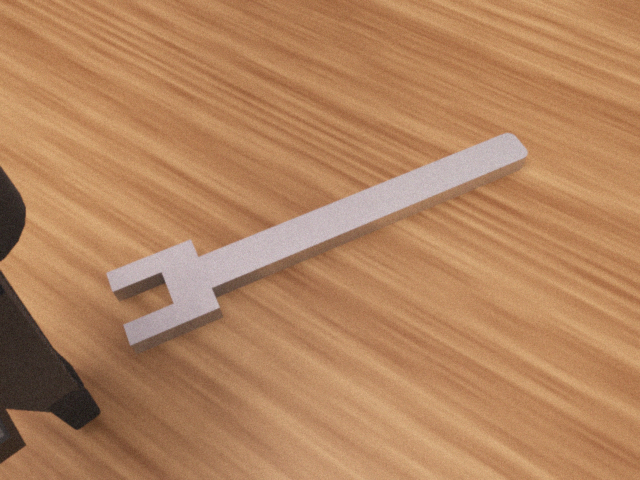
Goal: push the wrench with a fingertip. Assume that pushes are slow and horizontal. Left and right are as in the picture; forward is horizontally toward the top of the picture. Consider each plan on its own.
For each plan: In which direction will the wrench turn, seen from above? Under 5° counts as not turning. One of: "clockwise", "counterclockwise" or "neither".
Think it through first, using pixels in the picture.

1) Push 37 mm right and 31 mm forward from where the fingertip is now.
Center of mass: (315, 232)
Path: (73, 396) to (198, 308)
Looking along the push, its line passes 2 mm left of the center of mass.
That leaves almost no lever to turn it.
Answer: neither

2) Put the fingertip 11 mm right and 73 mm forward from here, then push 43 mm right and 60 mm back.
Center of mass: (315, 232)
Path: (141, 209) to (244, 358)
Looking along the push, its line passes 48 mm right of the center of mass.
Pushing on the right turns it counterclockwise.
Answer: counterclockwise

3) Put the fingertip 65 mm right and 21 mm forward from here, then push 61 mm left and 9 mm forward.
Center of mass: (315, 232)
Path: (275, 335) to (101, 311)
Looking along the push, its line passes 42 mm left of the center of mass.
Pushing on the left turns it clockwise.
Answer: clockwise

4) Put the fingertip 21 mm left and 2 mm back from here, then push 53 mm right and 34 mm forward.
Center of mass: (315, 232)
Path: (8, 402) to (184, 304)
The line of the push goes through the center of mass.
That leaves almost no lever to turn it.
Answer: neither
